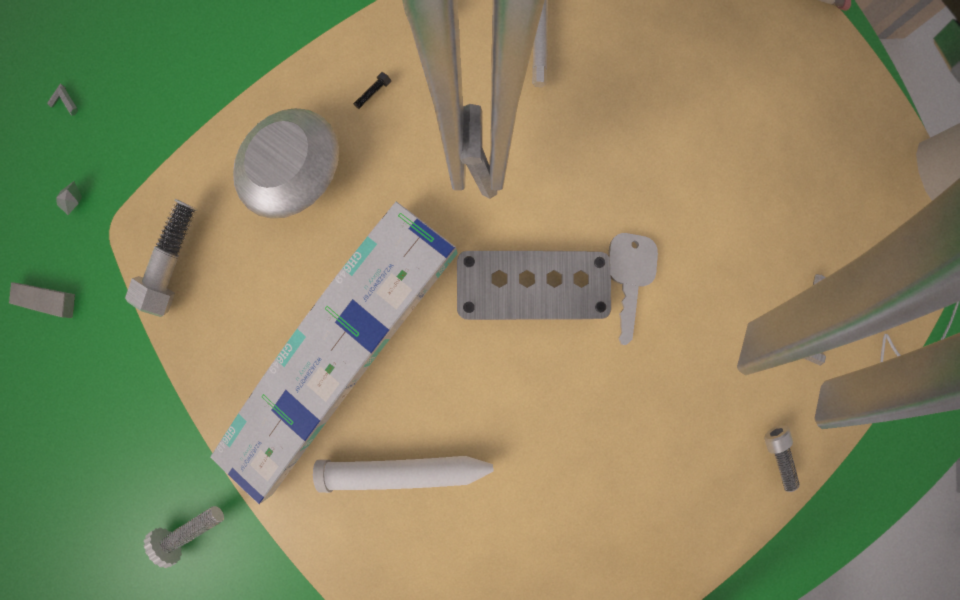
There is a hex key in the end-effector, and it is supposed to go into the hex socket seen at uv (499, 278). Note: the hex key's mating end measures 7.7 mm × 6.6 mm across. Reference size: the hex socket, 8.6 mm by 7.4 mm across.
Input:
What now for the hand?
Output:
Tilt the hex key's tail end 9° right, pivoting on its tip. Shift the hex key 4.5 mm right and 35.9 mm down in the image. Then slide it straight in.
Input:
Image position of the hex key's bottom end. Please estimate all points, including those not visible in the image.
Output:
[490, 190]
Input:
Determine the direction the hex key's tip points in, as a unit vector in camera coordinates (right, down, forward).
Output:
[0.15, 0.08, 0.99]
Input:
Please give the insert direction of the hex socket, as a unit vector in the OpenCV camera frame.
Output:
[0.00, 0.09, 1.00]
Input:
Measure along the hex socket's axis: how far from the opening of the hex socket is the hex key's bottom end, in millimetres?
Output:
Can't tell exactly from nearly end-on: probably 0 to 21 mm. A side view would settle it.
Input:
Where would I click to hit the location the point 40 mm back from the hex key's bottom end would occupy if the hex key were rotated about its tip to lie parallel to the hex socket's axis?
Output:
[491, 154]
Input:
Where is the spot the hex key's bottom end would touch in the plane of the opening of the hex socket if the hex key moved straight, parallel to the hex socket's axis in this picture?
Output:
[489, 202]
